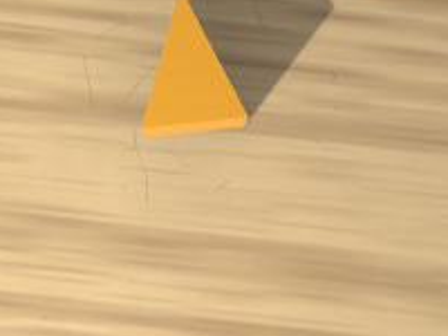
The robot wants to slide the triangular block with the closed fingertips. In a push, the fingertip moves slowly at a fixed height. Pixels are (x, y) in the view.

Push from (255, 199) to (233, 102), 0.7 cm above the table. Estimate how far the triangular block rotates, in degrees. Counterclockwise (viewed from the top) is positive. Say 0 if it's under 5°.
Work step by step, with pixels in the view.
In the view, it goes mostly up.
The center of mass is at (190, 83).
The push's line passes right of the center of mass.
Pushing up, right of the center of mass, turns it counterclockwise.
Answer: 39
